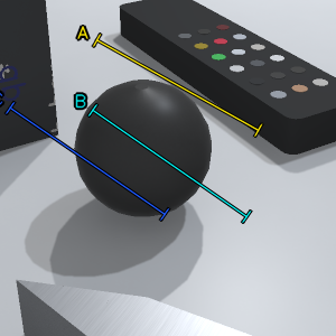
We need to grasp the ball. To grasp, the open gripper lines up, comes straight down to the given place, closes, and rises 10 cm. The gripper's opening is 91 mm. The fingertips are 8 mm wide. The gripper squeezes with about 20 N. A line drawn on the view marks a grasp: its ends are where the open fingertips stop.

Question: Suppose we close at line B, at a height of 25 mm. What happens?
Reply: It's held firmly, and lifts cleanly.
